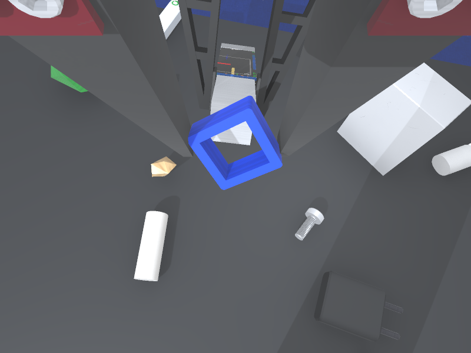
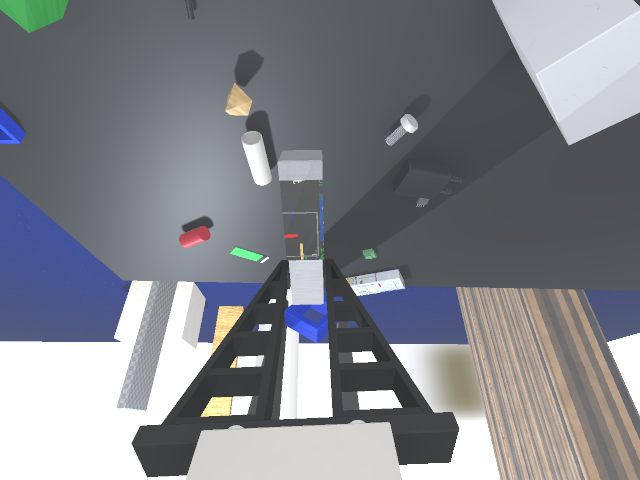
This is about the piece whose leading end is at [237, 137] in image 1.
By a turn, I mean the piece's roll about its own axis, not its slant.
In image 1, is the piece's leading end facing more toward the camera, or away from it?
away
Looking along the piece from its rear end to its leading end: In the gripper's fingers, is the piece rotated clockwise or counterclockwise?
counterclockwise
